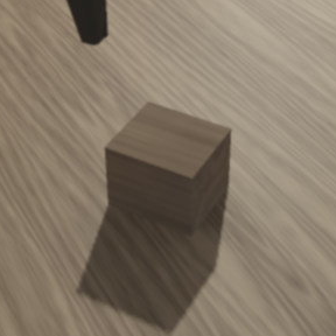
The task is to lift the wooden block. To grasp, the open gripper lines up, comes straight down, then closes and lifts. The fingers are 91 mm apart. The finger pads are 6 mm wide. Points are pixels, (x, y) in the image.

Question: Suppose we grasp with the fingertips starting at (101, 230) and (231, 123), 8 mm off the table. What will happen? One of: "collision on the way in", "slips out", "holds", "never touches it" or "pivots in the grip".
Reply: holds
